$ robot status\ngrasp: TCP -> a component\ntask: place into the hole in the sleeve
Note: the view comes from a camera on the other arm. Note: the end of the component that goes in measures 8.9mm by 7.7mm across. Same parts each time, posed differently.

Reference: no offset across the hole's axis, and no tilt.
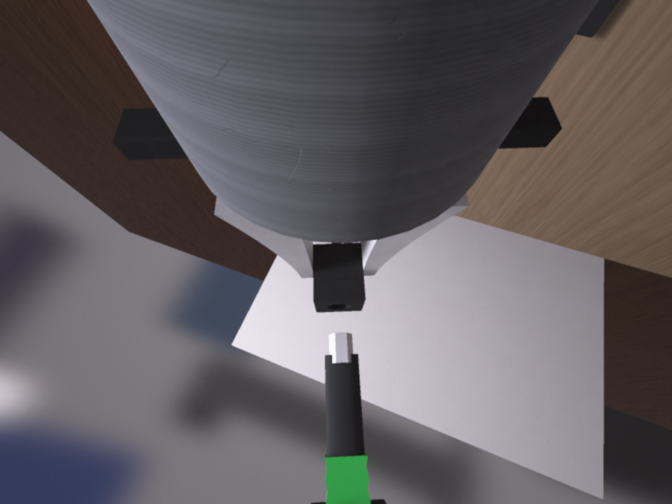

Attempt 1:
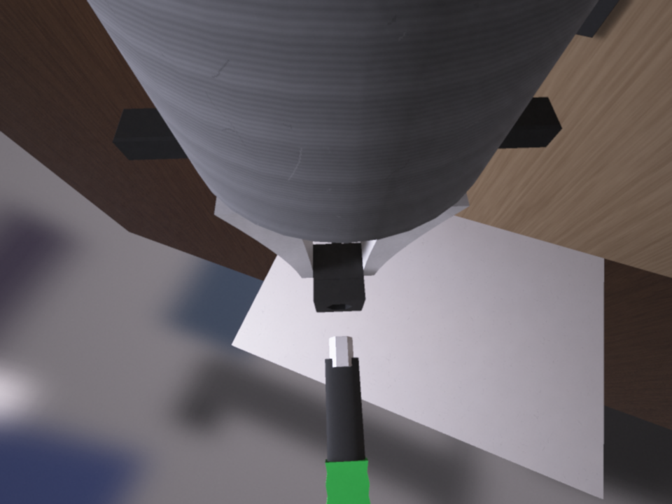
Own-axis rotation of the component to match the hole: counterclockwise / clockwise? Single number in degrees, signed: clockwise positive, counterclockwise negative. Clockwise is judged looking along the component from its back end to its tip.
0
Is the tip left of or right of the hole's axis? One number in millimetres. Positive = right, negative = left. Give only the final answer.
0.1
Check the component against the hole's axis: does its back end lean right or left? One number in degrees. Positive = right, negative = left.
0
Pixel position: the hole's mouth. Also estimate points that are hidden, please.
(339, 307)
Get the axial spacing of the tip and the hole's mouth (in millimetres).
11.9

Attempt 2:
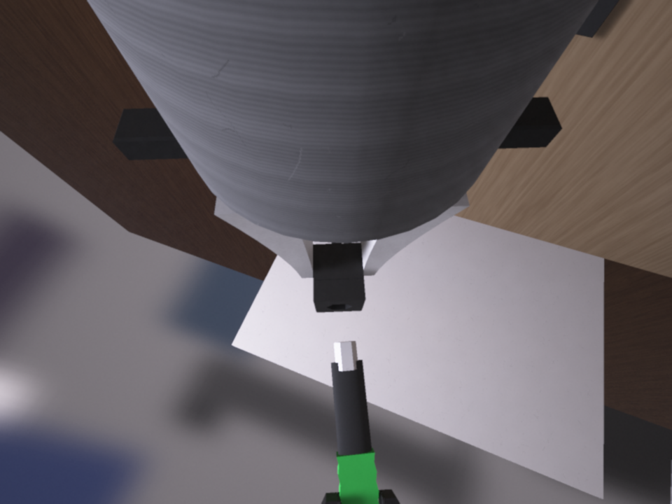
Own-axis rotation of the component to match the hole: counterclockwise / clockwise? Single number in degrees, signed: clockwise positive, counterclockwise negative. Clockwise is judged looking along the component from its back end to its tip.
-1
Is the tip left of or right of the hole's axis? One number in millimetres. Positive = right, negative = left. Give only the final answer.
1.6
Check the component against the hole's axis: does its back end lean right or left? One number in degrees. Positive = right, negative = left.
3
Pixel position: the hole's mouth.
(339, 307)
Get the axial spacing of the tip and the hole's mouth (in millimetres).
12.7

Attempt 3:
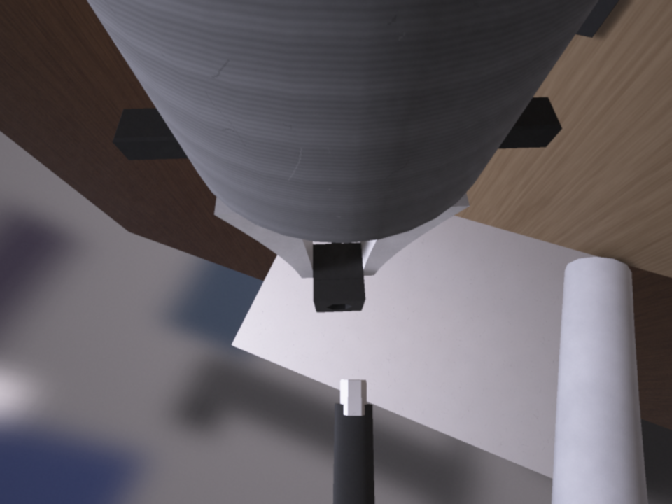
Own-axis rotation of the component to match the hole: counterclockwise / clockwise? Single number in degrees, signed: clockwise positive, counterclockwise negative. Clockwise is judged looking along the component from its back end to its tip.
-1
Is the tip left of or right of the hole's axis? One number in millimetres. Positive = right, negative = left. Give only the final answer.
3.9
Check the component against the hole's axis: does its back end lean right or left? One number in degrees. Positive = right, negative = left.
-3
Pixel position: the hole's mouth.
(339, 307)
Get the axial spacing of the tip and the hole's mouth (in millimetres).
27.0

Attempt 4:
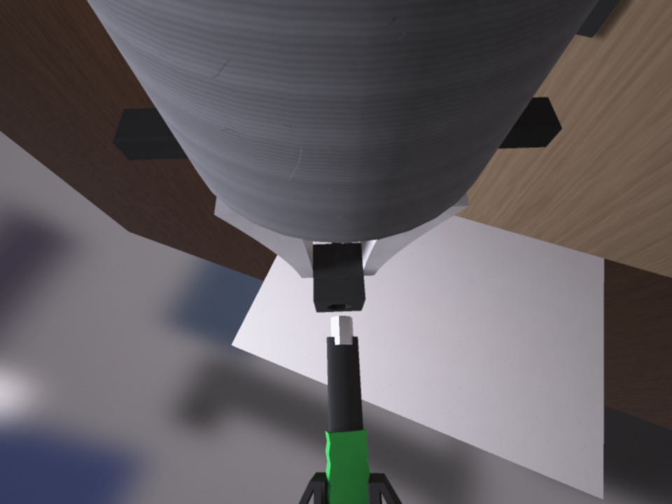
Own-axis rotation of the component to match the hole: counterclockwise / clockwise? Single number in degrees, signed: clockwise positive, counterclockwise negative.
-13
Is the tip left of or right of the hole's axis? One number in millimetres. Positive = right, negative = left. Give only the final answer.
0.8
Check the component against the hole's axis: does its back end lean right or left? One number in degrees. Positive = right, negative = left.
0
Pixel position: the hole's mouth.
(339, 307)
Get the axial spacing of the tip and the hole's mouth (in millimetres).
3.9

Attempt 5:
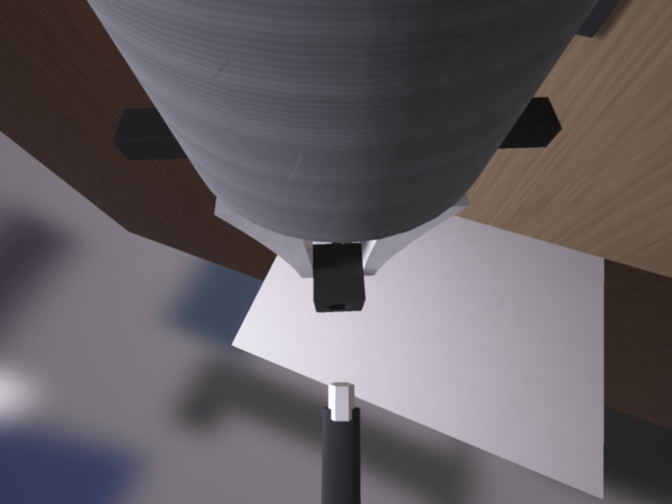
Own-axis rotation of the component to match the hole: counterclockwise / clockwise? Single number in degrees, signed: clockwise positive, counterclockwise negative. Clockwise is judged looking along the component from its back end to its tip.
0
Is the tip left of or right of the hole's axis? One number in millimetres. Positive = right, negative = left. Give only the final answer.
-0.4
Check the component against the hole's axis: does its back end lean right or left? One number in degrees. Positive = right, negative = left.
-3
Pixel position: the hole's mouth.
(339, 307)
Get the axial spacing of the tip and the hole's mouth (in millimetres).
28.3

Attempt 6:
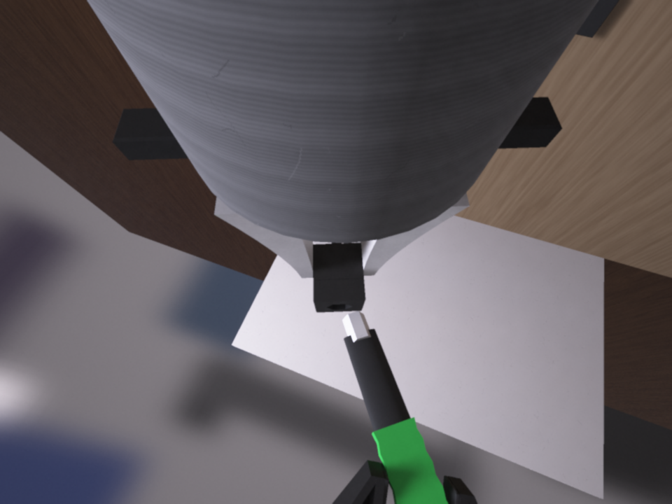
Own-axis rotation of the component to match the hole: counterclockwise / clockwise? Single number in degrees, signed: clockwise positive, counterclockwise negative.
-1
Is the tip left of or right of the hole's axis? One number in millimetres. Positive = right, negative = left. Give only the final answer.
5.2
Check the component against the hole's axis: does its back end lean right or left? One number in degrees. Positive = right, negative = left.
15
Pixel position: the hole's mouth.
(339, 307)
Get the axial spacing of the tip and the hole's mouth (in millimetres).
4.0

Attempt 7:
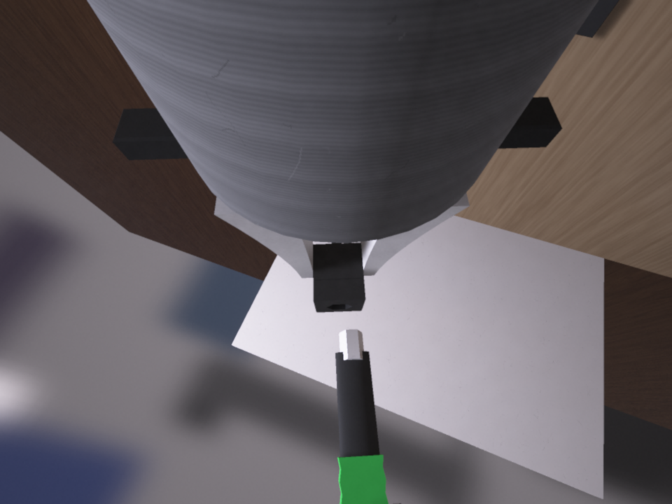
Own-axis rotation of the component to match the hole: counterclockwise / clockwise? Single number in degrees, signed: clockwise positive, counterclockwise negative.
-3
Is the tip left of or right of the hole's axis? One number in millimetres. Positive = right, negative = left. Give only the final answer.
3.9
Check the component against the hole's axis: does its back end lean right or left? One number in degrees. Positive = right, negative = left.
1
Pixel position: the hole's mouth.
(339, 307)
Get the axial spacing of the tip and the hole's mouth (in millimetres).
10.2
